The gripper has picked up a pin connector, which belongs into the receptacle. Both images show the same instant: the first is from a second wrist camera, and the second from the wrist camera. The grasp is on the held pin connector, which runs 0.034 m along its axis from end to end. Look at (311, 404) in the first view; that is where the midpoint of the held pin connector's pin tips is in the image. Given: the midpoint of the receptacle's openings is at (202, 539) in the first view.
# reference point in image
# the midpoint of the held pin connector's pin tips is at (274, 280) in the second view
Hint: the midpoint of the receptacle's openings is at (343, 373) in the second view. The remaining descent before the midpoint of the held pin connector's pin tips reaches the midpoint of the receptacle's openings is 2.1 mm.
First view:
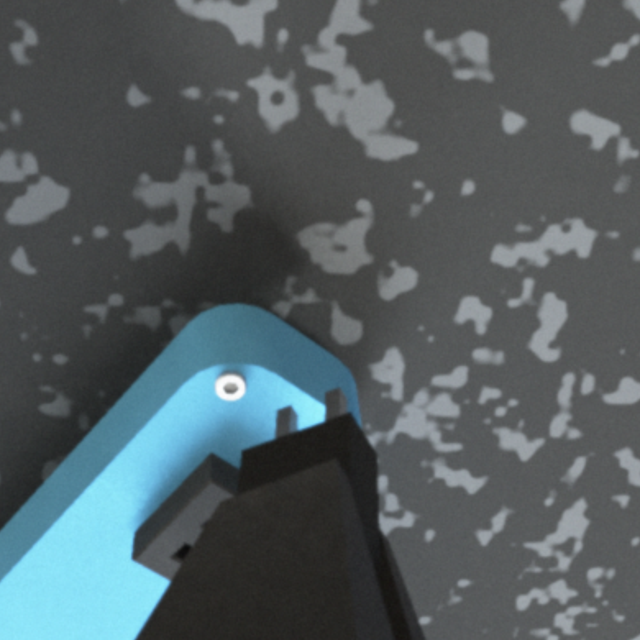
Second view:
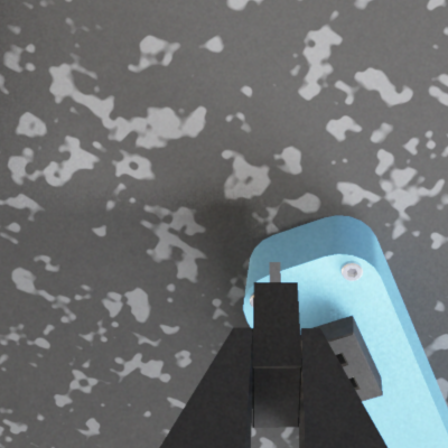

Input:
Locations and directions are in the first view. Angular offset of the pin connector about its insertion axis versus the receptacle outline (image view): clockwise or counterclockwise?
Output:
clockwise
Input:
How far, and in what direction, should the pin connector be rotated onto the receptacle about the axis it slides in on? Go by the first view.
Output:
24 degrees counterclockwise
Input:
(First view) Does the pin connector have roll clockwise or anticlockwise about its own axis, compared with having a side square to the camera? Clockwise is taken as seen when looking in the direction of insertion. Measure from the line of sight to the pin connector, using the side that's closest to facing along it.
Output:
anticlockwise
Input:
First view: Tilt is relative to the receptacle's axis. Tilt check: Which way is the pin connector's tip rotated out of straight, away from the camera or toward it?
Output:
The tip is rotated 6° toward the camera.
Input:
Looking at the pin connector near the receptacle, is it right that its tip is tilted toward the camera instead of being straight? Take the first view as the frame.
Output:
Yes
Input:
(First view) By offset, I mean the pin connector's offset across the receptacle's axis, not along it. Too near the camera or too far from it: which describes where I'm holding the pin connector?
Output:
Too near the camera.
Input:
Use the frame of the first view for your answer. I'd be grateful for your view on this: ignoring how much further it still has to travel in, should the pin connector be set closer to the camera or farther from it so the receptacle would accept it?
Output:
farther
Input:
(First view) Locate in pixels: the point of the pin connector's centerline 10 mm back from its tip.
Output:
(309, 450)
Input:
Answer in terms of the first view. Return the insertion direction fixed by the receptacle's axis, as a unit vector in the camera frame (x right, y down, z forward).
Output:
[-0.09, -0.51, 0.86]
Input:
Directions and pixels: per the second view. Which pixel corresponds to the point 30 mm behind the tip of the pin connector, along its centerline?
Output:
(276, 383)
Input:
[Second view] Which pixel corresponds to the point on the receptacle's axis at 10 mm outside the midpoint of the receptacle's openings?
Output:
(344, 402)
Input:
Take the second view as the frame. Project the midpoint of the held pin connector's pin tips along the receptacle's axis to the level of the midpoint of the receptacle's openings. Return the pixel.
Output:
(275, 274)
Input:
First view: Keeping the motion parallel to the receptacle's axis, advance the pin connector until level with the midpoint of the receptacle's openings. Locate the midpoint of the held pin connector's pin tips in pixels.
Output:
(310, 395)
